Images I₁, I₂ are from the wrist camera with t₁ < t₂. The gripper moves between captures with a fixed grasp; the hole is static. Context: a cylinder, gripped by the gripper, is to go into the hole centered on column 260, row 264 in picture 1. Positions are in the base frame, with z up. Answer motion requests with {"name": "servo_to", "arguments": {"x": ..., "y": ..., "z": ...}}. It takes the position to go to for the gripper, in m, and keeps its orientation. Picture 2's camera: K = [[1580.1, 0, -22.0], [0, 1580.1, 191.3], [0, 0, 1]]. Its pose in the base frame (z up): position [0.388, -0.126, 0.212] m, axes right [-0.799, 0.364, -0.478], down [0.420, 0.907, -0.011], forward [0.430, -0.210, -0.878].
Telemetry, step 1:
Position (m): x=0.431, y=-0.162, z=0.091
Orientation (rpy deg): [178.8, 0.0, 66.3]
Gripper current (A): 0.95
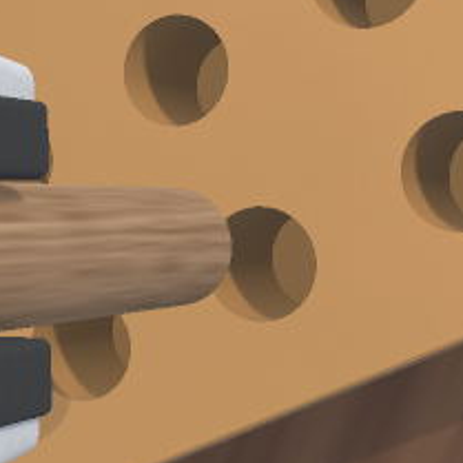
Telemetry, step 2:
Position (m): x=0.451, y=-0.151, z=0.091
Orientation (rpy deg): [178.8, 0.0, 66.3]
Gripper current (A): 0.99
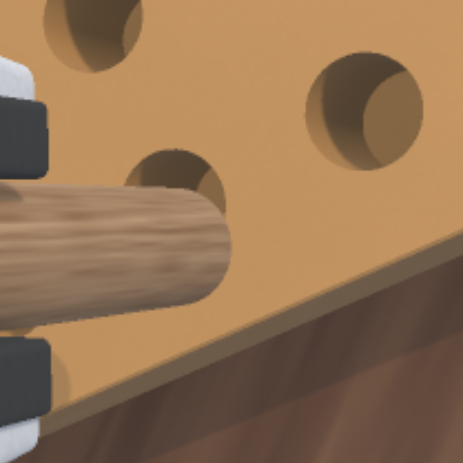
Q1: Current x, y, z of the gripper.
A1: x=0.451, y=-0.151, z=0.091
